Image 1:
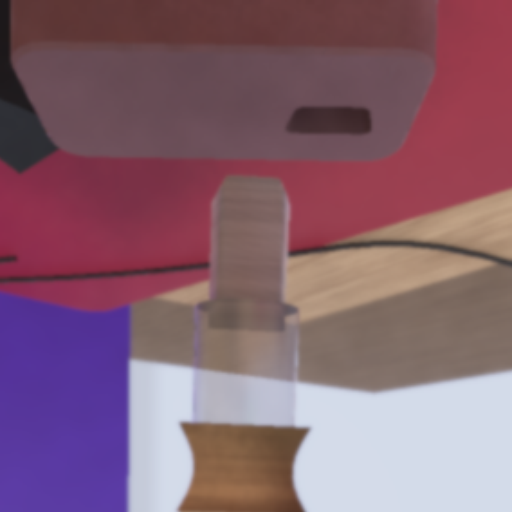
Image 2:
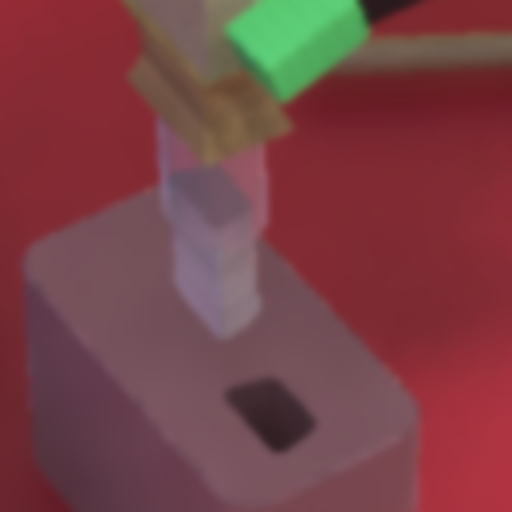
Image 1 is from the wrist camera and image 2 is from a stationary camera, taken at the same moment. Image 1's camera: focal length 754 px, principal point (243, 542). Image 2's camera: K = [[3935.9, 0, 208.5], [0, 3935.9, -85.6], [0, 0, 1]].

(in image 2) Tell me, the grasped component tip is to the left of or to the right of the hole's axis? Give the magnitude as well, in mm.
Left, 8 mm
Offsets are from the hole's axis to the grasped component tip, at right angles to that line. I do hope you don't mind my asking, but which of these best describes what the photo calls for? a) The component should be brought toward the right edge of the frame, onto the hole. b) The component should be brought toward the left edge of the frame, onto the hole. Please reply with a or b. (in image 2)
a
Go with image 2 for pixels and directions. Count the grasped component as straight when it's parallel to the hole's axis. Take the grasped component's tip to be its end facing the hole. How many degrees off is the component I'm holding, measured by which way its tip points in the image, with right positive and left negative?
2°
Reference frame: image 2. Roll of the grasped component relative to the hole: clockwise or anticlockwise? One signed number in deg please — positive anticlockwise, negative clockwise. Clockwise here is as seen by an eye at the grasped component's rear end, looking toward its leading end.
-3
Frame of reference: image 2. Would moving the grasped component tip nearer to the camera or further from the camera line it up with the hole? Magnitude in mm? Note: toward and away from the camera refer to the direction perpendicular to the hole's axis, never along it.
Nearer, 11 mm
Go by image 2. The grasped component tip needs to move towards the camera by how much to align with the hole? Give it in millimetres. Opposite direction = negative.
11
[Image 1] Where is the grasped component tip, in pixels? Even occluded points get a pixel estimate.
(252, 184)
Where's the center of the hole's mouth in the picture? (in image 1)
(330, 120)
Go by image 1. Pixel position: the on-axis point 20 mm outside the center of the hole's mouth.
(327, 239)
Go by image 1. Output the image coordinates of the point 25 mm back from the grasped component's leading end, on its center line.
(247, 330)
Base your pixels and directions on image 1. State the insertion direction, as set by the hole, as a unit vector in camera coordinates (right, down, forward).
[0.01, -1.00, -0.05]
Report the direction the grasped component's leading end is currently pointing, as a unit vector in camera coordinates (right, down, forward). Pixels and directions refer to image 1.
[0.04, -1.00, -0.07]
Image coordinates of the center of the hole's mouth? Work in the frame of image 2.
(272, 412)
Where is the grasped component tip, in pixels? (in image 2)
(219, 310)
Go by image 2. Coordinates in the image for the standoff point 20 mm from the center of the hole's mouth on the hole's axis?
(272, 318)
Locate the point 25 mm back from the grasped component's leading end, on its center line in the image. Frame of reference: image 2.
(213, 189)
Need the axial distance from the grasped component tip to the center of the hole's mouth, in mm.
11 mm
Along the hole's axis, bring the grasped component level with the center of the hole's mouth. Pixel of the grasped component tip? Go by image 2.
(220, 359)
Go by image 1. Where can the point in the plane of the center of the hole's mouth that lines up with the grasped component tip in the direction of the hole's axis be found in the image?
(253, 121)
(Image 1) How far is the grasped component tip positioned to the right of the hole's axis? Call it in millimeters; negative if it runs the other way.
-13
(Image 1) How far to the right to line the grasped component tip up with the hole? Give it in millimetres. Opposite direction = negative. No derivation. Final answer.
13
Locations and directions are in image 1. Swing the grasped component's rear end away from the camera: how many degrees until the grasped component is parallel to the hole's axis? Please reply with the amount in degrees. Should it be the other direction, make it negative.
-1
